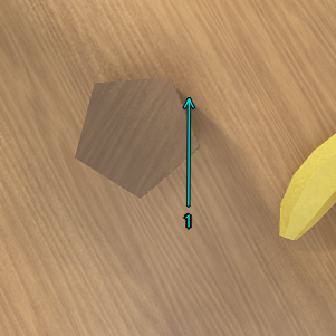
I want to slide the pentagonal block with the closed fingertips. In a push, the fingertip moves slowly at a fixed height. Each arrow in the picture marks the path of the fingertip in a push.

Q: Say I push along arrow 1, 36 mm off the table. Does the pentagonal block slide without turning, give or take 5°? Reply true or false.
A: false
